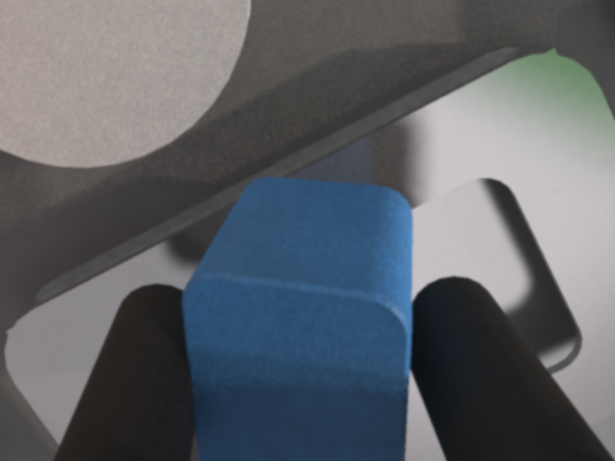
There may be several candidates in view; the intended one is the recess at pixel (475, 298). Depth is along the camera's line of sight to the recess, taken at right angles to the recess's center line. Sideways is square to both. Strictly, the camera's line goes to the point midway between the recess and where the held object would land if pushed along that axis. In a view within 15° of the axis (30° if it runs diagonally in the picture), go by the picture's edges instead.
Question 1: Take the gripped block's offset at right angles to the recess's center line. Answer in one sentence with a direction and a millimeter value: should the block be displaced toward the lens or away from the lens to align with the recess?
It should be displaced 20 mm away from the lens.
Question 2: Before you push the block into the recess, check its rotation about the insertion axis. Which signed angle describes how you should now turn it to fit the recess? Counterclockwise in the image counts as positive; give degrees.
+27°
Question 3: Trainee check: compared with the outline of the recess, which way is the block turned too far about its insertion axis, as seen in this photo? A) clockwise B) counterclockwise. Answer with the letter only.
A
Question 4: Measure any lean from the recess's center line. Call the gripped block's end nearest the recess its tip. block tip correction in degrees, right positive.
-17
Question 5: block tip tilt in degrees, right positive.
17
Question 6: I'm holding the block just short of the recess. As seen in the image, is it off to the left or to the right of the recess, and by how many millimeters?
To the left, 23 mm
